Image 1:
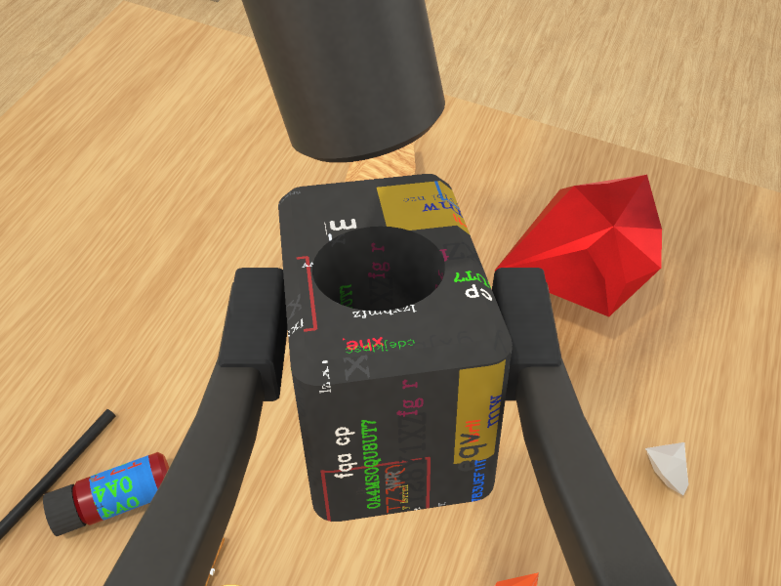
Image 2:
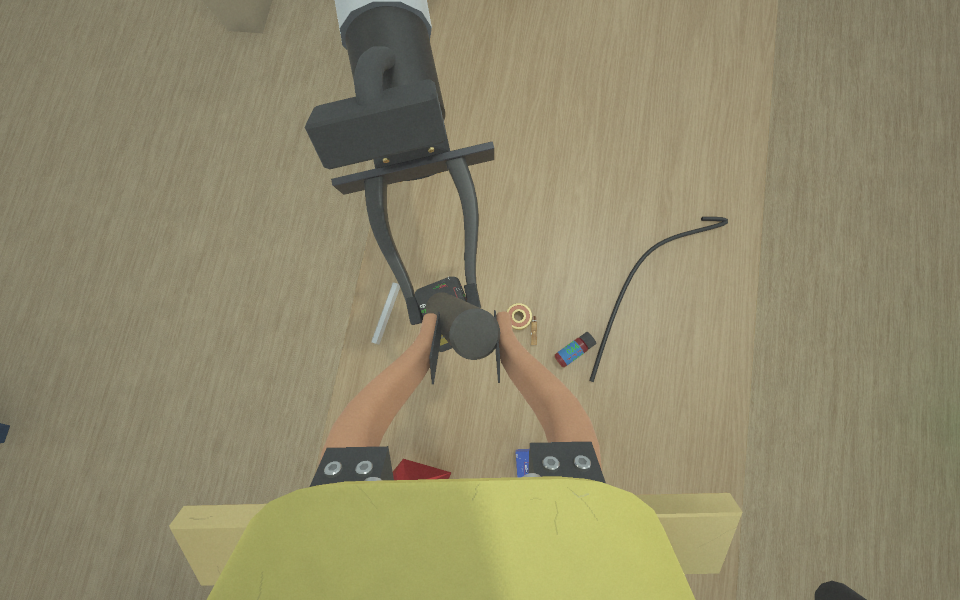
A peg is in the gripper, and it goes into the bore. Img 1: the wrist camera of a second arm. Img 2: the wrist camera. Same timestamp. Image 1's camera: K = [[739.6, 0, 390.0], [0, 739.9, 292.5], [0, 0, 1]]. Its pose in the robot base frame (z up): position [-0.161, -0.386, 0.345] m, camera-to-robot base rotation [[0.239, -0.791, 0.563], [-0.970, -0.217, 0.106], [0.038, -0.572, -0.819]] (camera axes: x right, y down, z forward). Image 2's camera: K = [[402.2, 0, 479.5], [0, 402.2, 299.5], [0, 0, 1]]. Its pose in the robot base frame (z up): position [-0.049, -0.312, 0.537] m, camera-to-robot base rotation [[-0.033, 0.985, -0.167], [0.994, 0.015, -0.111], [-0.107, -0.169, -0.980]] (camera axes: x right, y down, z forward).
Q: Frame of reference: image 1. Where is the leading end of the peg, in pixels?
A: (369, 128)
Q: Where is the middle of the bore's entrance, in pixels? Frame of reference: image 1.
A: (378, 265)
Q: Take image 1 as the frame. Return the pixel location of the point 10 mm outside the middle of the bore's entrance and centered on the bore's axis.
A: (376, 216)
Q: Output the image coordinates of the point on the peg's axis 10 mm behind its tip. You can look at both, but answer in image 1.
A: (350, 57)
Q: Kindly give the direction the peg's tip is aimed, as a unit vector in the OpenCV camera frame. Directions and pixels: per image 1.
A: [0.23, 0.78, 0.58]
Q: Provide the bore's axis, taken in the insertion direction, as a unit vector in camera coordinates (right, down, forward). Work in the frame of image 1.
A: [0.02, 0.75, 0.66]
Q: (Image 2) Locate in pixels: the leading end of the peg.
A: (441, 308)
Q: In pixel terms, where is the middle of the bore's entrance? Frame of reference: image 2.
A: (445, 310)
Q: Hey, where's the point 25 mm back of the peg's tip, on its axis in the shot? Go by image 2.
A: (447, 312)
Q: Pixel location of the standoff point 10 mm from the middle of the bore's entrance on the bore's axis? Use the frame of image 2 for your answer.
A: (444, 311)
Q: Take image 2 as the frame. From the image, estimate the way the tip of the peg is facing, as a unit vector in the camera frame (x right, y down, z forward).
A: [-0.22, -0.08, 0.97]
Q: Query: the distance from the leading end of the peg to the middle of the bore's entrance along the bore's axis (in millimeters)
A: 27.0
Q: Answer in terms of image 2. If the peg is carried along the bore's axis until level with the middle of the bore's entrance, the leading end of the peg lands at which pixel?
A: (445, 305)
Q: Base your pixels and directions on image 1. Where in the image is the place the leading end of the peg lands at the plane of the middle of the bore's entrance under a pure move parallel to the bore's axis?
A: (375, 278)
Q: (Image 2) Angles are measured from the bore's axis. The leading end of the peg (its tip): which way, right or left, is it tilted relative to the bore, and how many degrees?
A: Left, 13.1°
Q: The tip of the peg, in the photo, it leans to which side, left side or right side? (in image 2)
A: left
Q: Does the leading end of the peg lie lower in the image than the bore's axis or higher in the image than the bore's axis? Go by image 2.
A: higher
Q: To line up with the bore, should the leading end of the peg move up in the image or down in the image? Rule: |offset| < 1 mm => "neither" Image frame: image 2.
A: down
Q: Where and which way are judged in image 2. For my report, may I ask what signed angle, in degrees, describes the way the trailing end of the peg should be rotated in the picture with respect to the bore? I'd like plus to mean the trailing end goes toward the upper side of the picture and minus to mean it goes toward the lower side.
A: +2.0°
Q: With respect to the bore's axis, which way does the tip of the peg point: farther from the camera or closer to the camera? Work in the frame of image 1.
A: closer
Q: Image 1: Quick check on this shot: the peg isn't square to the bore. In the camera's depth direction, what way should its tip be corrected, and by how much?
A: Away from the camera, 5.3°
